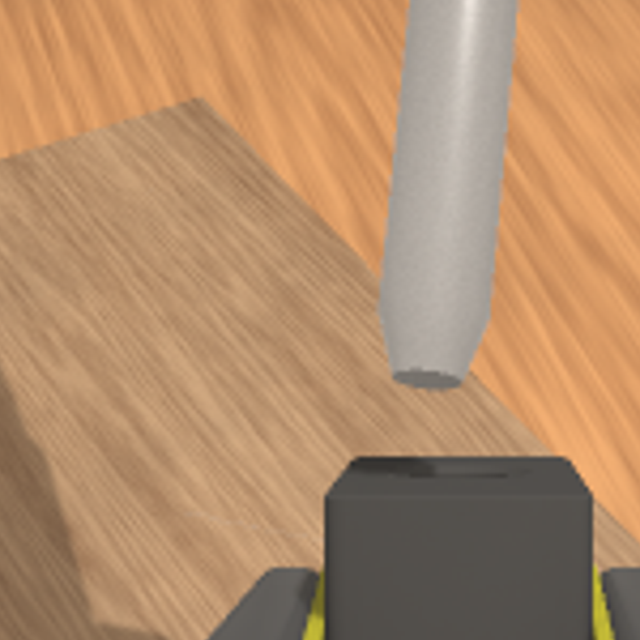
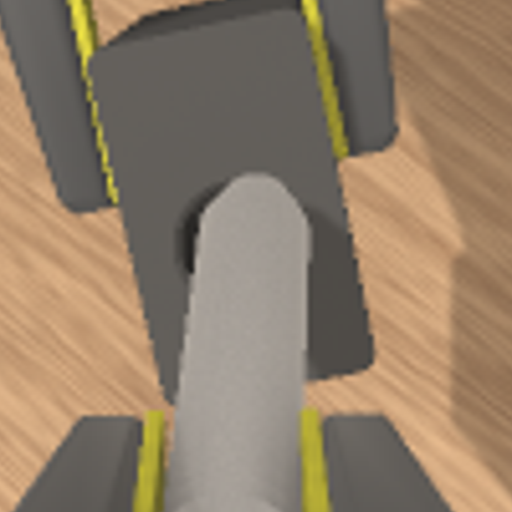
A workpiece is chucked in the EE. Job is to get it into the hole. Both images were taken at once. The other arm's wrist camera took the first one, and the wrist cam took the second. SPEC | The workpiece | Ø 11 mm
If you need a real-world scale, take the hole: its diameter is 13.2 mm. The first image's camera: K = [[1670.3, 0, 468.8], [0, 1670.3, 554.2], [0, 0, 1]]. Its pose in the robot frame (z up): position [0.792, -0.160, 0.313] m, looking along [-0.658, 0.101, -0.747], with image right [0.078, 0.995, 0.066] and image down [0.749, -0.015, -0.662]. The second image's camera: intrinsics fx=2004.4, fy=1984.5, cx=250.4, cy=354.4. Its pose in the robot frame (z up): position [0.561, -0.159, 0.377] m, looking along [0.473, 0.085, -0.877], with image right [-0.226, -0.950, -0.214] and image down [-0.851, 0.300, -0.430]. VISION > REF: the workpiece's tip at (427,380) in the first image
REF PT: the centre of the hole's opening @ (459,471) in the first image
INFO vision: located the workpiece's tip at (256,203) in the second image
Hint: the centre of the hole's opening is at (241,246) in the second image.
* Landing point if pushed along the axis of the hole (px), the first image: (427,476)

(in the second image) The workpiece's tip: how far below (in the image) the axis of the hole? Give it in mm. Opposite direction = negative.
-6.1

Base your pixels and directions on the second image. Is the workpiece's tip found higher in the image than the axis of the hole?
Yes
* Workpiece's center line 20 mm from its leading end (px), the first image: (446,186)
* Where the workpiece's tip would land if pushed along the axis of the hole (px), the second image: (257,190)
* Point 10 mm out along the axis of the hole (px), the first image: (459,372)

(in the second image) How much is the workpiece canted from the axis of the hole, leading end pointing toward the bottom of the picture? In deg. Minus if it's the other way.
-19
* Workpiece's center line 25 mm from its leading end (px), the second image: (246,325)

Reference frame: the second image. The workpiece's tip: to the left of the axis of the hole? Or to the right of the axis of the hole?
Right

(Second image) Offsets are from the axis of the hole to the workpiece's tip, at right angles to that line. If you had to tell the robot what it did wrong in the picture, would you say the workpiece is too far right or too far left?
I'd say it's too far right.

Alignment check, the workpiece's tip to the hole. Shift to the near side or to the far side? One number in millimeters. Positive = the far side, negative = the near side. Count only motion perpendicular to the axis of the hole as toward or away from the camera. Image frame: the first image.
5.5

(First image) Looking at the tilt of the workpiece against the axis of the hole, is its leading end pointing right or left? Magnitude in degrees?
5° left
